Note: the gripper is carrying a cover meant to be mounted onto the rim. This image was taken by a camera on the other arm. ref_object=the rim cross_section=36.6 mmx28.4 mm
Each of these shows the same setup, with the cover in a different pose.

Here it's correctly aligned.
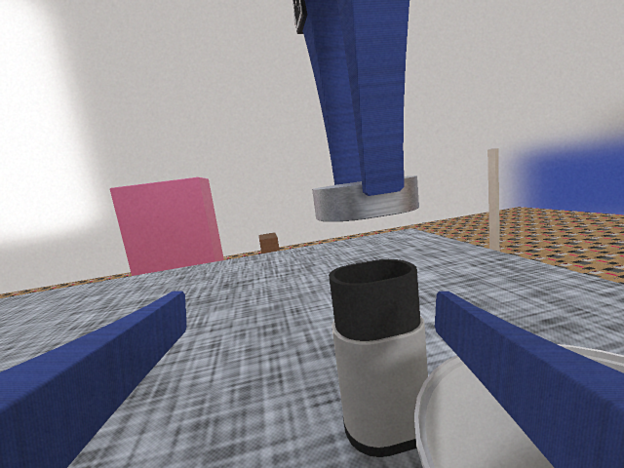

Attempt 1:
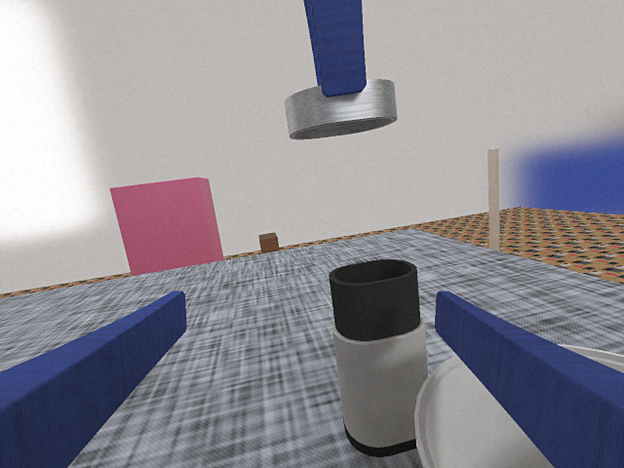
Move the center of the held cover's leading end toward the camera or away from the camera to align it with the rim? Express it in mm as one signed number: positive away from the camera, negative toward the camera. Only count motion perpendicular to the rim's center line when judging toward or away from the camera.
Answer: 2
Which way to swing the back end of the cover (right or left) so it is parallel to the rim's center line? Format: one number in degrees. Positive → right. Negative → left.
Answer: 0.9
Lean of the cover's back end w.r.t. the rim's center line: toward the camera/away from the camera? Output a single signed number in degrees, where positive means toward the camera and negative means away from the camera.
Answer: 0.0
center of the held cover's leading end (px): (342, 129)
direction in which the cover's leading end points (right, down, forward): [0.15, 0.97, 0.18]

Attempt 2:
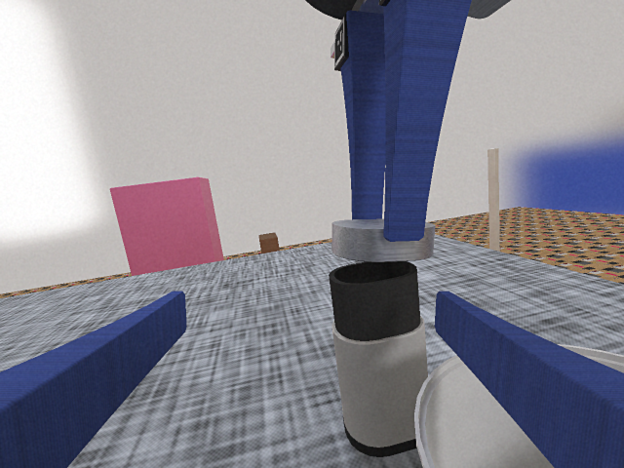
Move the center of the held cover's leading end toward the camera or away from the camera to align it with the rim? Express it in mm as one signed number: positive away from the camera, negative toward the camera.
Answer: -2
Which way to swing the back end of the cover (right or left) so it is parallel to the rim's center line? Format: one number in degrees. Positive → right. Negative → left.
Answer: -7.2
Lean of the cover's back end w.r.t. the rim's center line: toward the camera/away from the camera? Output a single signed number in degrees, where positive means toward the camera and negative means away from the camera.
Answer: -2.8
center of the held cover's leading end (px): (380, 252)
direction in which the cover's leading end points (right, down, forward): [0.00, 0.99, 0.16]

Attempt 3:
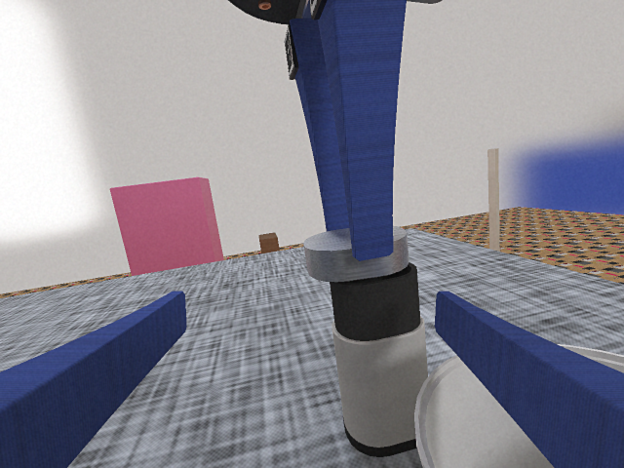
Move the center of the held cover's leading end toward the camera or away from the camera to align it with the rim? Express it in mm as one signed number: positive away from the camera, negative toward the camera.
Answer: 3
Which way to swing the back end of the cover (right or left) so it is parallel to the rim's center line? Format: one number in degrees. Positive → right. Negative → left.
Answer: 0.3
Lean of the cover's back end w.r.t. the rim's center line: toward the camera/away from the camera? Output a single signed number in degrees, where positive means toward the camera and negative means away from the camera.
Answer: 2.8
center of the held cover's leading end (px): (356, 264)
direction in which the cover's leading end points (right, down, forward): [0.14, 0.96, 0.23]

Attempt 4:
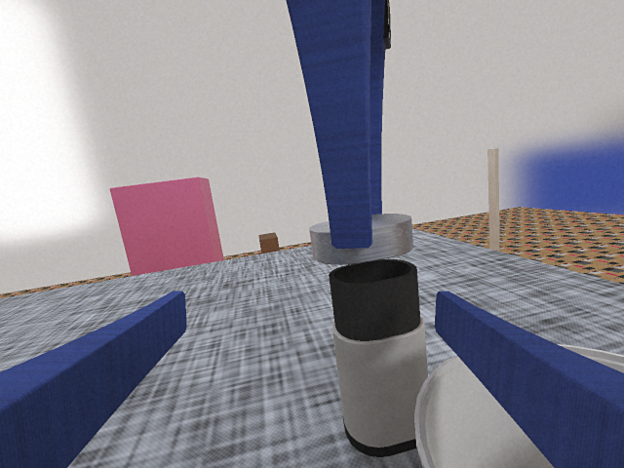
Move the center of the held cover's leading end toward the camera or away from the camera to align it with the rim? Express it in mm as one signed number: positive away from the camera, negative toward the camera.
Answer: 1
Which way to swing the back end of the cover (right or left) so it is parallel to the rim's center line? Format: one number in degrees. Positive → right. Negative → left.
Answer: 0.0
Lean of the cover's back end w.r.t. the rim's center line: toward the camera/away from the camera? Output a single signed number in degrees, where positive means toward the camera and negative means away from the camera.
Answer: 0.0
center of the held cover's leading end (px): (362, 250)
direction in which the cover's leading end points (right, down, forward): [0.13, 0.97, 0.19]

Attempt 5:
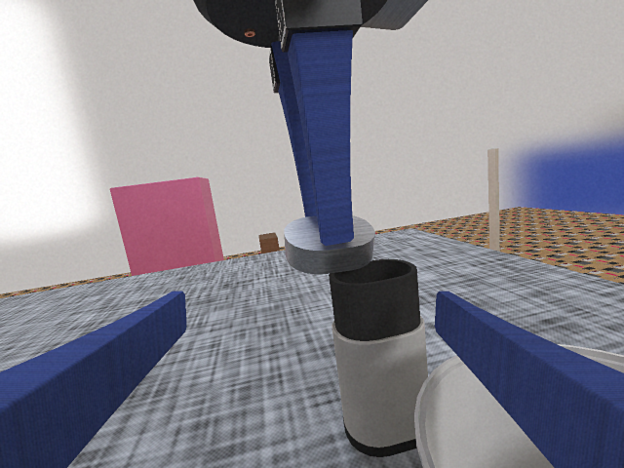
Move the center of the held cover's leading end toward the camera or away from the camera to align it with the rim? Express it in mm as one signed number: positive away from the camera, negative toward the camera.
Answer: -16
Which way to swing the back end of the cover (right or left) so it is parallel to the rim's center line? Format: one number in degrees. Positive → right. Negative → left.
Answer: -8.2
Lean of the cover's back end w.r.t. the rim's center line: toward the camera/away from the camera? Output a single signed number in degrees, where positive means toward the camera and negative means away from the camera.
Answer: 17.7
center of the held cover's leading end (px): (328, 252)
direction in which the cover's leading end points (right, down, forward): [0.01, 0.87, 0.49]

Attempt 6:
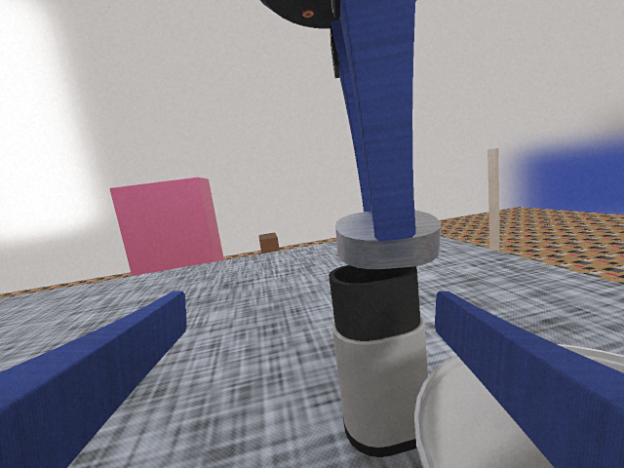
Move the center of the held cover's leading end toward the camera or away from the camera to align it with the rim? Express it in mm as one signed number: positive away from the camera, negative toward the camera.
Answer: -3
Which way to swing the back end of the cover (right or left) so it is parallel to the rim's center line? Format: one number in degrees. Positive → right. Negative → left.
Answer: -4.1
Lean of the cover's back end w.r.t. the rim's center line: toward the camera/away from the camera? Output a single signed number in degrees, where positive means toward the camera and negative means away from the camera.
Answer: 11.1
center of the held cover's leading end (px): (386, 249)
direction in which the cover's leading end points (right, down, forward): [0.10, 0.92, 0.38]

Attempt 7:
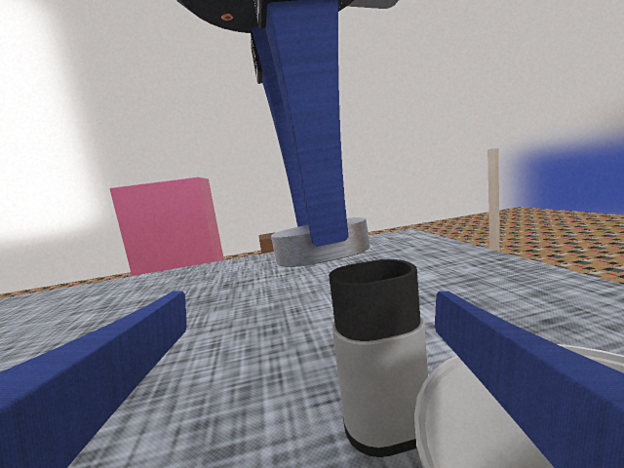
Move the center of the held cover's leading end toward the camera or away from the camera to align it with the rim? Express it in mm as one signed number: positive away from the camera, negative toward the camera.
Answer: -4
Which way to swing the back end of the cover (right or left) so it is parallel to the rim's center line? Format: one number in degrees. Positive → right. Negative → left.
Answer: 3.0
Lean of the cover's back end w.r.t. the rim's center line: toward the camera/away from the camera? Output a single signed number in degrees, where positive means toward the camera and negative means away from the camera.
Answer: -2.6
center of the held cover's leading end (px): (322, 253)
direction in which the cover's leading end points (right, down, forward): [0.18, 0.97, 0.14]
